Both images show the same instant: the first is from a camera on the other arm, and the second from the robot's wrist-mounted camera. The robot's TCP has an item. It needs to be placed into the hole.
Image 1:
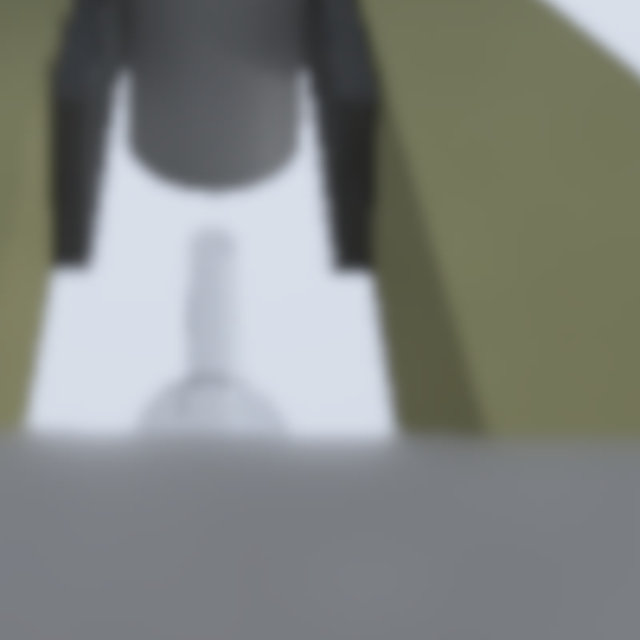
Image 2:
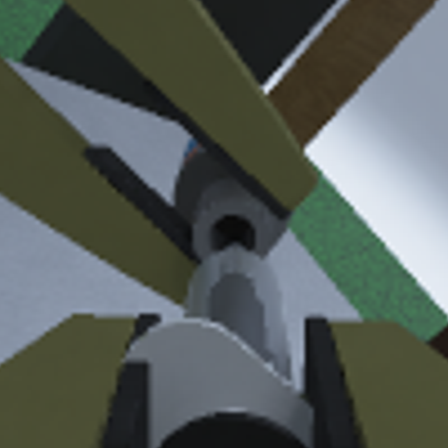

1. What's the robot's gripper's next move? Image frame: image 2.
It's lined up and straight, so slide it straight in.
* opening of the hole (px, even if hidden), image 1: (213, 138)
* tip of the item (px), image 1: (213, 243)
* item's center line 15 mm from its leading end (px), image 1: (211, 377)
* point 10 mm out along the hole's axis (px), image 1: (212, 237)
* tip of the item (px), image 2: (234, 256)
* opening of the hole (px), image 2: (232, 238)
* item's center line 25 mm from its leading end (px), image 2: (234, 301)
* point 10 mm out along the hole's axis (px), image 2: (231, 252)
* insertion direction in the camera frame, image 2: [0.04, -0.25, 0.97]
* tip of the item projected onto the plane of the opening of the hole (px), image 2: (235, 239)
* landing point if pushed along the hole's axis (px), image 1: (214, 134)
